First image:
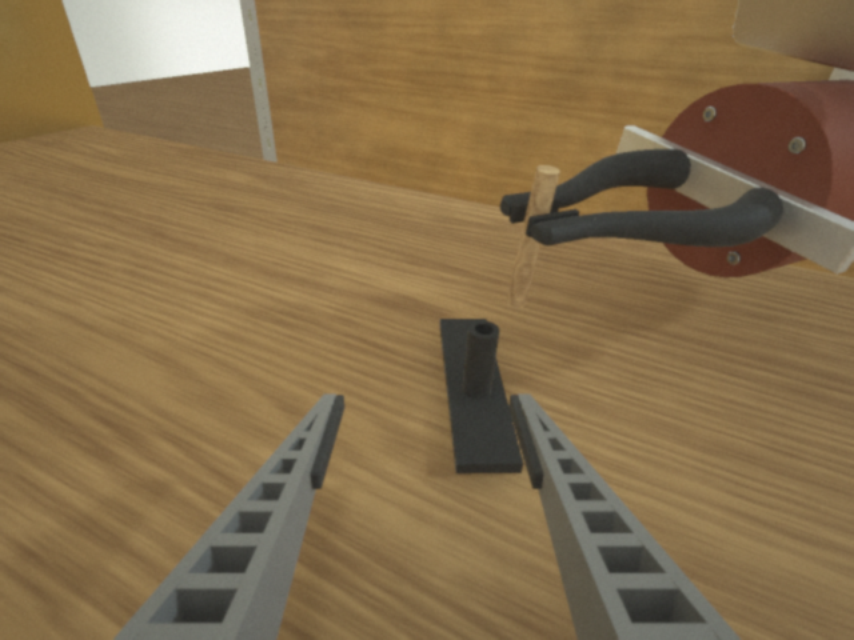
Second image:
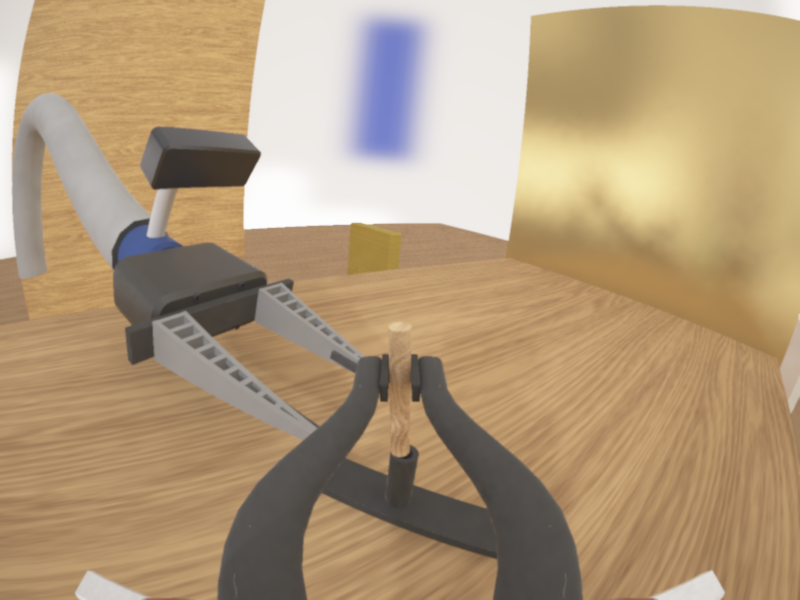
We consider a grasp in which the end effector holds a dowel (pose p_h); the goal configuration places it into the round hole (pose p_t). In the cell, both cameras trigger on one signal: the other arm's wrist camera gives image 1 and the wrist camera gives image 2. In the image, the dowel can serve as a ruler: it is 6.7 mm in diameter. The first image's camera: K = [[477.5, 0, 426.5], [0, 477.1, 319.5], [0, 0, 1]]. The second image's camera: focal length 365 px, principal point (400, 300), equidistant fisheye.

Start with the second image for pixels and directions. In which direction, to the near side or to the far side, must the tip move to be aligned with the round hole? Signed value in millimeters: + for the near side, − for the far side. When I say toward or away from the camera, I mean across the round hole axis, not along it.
-10.2
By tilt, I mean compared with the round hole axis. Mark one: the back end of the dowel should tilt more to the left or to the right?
right
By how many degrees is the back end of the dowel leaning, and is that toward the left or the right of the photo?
5°, toward the left.
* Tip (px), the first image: (515, 302)
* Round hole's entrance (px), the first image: (484, 329)
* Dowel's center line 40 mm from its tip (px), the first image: (541, 195)
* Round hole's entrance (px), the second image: (404, 452)
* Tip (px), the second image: (399, 450)
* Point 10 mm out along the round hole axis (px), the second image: (407, 434)
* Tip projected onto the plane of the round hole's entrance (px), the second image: (397, 470)
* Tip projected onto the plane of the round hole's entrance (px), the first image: (511, 327)
